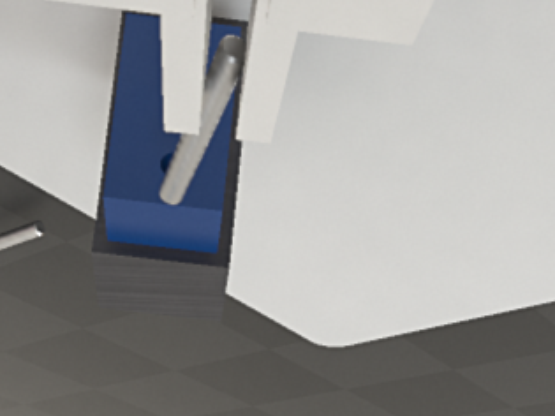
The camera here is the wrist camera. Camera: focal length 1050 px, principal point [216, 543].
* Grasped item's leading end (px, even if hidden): [170, 194]
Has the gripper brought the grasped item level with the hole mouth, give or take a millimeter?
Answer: No
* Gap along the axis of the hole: 0.7 cm
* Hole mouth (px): [173, 164]
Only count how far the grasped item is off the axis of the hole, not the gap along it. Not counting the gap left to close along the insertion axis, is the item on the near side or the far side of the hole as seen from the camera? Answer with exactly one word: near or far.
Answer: near
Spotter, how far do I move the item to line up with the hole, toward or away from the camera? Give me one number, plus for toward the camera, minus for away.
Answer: -9 mm
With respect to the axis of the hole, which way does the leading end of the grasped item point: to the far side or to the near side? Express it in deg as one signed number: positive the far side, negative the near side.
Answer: -2
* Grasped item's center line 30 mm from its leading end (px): [217, 88]
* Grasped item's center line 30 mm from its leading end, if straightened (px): [173, 89]
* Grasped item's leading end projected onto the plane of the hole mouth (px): [170, 212]
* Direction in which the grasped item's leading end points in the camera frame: [-0.27, 0.20, 0.94]
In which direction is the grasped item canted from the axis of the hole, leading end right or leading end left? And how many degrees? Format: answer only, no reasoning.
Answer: Left, 12°
